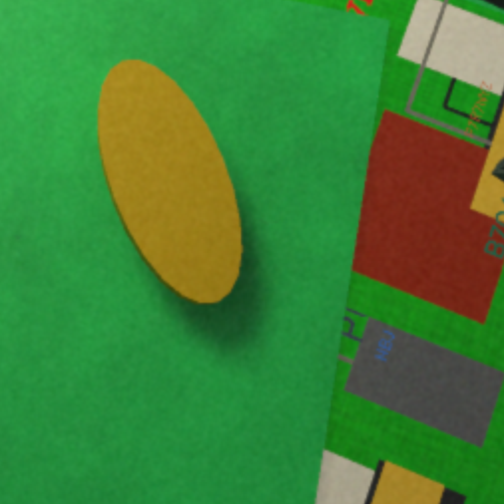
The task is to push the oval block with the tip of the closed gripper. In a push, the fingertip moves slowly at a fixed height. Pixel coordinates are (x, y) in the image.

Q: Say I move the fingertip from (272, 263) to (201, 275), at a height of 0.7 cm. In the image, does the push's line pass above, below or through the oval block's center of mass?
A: Below it

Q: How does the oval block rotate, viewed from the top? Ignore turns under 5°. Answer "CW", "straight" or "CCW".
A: CW
